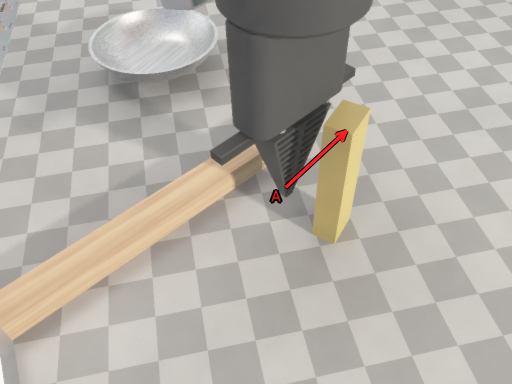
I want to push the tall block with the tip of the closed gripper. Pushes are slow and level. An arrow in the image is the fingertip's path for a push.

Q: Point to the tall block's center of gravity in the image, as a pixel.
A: (338, 177)

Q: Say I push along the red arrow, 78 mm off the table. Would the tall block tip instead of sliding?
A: Yes
